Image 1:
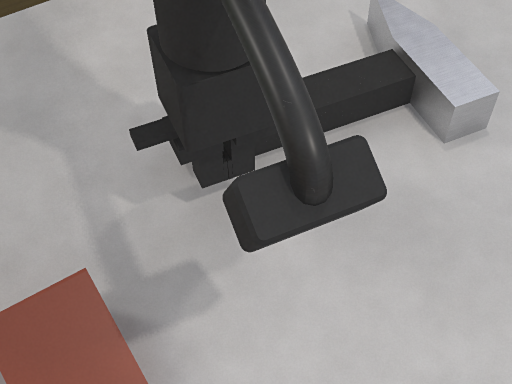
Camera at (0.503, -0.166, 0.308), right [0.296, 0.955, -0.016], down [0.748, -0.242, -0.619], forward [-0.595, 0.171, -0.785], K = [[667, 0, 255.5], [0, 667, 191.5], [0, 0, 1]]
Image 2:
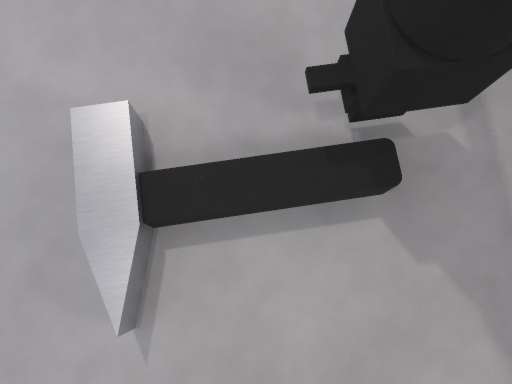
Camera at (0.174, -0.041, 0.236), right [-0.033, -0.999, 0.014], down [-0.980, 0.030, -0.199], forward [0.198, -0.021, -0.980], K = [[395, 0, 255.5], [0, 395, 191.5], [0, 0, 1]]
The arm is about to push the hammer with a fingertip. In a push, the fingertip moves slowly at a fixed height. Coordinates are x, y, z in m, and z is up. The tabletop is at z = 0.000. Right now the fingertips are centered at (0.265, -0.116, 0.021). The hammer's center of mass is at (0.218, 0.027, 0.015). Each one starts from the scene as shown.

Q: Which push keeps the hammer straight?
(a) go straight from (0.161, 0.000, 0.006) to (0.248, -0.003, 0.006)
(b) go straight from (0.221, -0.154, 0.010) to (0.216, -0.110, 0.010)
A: (b)

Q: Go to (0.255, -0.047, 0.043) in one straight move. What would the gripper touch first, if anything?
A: Nothing

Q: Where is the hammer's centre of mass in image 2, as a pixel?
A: (127, 195)
